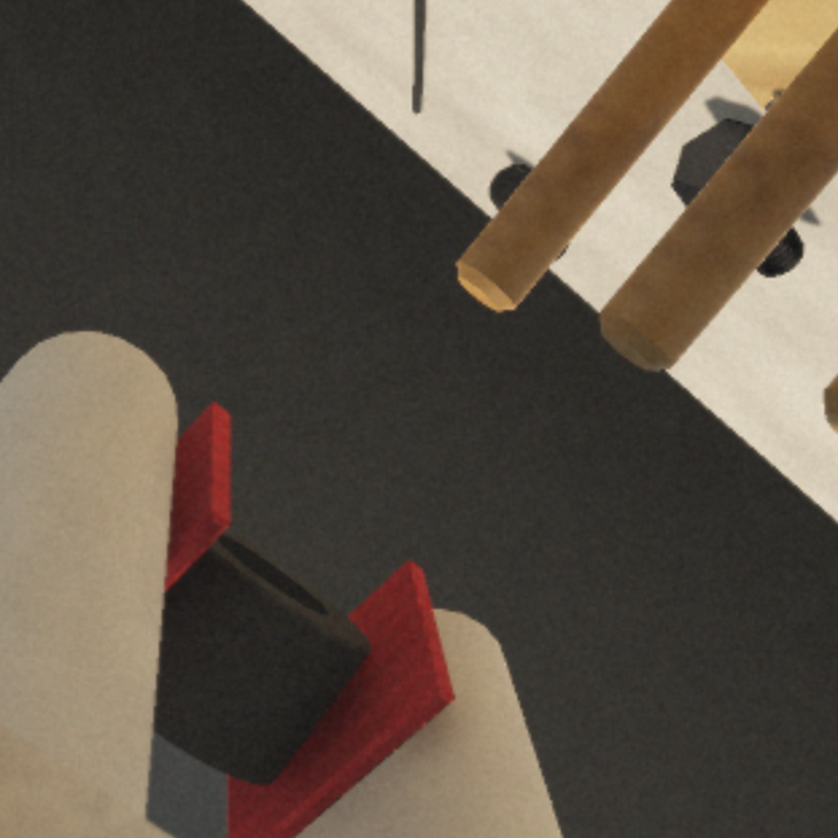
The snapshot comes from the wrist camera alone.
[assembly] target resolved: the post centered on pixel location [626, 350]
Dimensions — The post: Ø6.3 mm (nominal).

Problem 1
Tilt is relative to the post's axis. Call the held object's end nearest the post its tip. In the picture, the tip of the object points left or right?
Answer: left
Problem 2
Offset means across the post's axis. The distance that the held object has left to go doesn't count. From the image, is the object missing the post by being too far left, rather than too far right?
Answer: Yes
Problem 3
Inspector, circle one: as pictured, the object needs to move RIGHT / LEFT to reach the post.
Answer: Right
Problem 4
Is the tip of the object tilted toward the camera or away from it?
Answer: toward
